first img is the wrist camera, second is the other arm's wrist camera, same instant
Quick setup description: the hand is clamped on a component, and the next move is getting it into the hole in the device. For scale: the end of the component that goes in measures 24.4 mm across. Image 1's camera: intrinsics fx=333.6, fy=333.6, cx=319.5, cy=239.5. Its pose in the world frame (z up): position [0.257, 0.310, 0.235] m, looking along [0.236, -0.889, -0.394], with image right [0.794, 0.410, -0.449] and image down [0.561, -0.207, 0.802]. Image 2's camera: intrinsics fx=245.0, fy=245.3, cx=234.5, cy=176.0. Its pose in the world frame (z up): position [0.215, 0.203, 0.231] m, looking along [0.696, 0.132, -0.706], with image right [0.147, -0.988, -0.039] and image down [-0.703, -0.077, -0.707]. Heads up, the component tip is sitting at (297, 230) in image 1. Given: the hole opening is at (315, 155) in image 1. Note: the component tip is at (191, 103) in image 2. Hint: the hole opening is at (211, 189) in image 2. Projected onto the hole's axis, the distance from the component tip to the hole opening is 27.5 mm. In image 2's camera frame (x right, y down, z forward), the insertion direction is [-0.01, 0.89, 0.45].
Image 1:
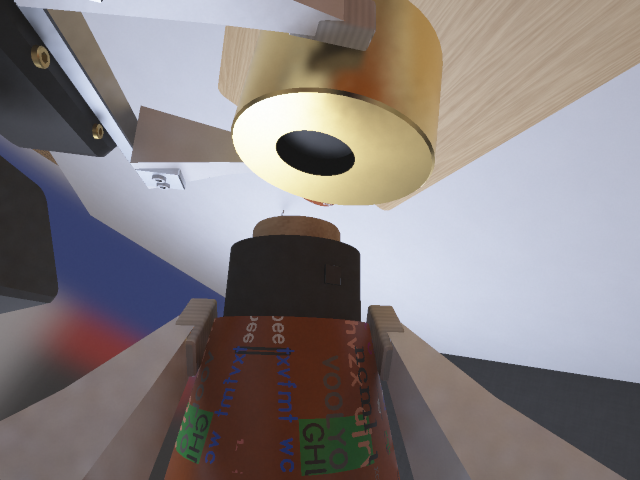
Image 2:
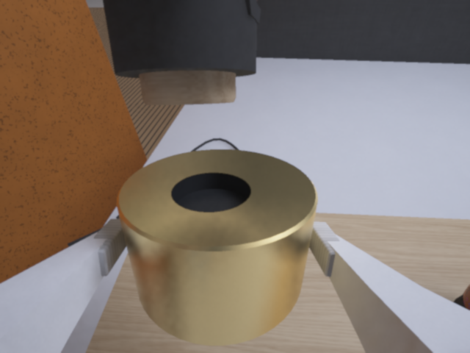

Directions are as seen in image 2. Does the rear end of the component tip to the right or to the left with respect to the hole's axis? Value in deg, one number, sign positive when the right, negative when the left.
-1

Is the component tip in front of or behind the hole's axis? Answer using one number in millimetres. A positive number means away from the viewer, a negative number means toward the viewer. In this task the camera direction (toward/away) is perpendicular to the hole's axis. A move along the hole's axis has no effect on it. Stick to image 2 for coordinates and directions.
-0.7

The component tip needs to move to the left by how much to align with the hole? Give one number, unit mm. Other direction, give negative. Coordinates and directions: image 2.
-4.7

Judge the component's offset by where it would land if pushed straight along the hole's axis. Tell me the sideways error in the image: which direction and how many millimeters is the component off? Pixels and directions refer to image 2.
Left, 4.7 mm

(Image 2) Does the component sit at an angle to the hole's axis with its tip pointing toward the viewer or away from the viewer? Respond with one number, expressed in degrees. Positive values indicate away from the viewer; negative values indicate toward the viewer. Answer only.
-8

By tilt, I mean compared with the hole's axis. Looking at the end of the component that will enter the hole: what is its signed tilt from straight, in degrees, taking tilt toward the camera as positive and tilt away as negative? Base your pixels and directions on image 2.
8°

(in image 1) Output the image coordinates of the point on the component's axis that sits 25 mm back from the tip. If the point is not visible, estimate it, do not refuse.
(292, 321)

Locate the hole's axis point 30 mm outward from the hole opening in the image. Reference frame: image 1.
(297, 243)

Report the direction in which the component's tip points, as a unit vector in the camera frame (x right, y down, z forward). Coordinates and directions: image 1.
[0.03, -0.95, 0.30]

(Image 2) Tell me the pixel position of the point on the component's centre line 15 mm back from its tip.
(186, 40)

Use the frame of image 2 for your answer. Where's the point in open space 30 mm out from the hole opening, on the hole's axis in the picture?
(208, 92)

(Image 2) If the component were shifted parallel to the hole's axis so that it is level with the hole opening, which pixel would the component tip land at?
(197, 191)

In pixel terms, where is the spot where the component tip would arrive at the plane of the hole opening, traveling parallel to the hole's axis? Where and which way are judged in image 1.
(314, 147)
